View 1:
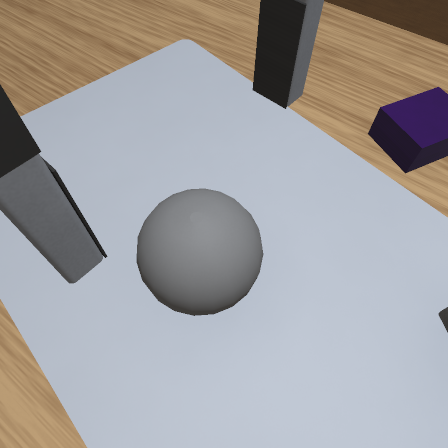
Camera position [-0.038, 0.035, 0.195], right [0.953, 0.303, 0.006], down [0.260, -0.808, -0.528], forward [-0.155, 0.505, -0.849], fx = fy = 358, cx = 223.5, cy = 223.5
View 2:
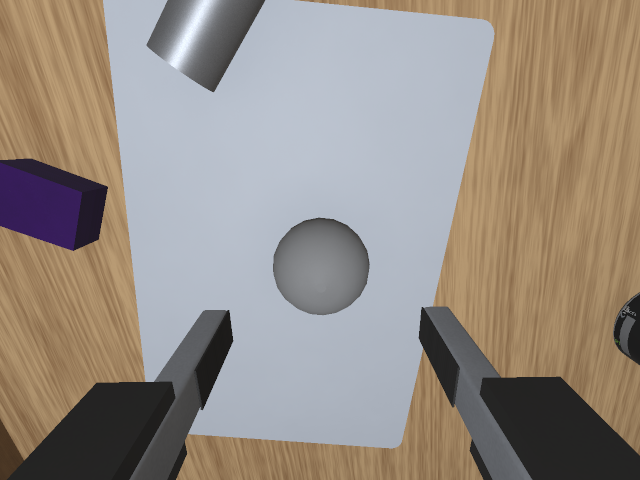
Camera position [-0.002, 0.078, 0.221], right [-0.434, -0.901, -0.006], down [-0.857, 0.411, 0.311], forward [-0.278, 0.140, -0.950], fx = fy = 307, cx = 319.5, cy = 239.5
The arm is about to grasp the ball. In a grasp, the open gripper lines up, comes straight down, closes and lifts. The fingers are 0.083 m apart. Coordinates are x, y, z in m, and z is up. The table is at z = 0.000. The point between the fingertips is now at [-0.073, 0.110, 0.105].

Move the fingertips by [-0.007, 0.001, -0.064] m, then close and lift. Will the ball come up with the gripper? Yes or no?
Yes

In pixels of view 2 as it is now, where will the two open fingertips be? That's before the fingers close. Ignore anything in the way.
[263, 276] and [391, 274]

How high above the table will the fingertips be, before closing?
0.040 m
